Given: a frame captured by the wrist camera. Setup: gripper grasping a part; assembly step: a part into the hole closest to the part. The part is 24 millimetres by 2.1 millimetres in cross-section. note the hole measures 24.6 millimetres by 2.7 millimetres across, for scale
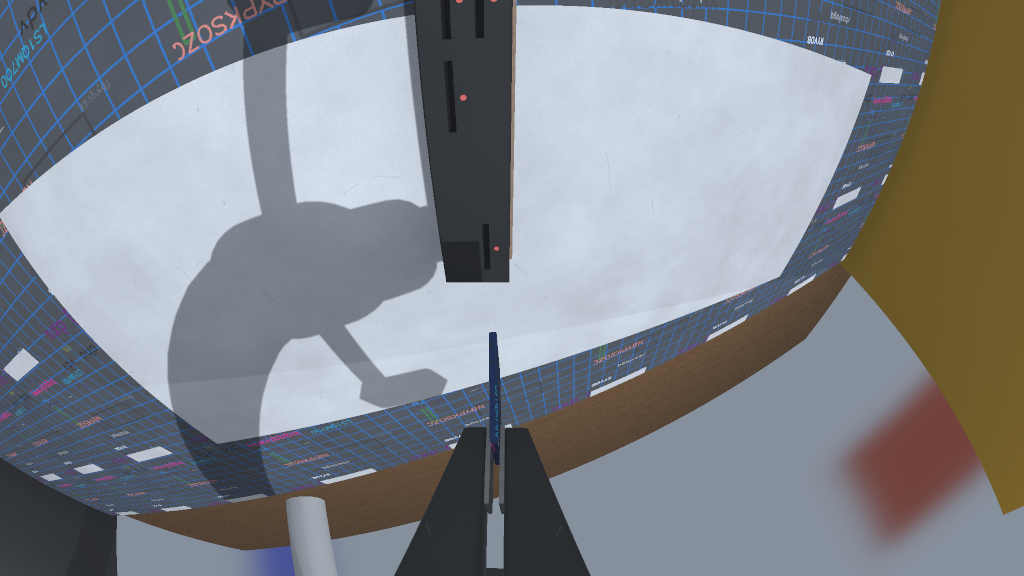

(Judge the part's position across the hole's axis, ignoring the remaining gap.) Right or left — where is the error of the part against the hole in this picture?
Right
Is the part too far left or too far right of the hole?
right
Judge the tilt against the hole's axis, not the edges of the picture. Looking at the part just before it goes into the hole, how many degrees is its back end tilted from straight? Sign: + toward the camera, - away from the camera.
-3.0°
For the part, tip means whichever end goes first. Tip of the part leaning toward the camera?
Yes
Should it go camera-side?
No.
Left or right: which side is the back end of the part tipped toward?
Right
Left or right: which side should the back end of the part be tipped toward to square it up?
Left
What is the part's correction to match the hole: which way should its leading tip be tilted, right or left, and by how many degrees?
Right, 1.6 degrees
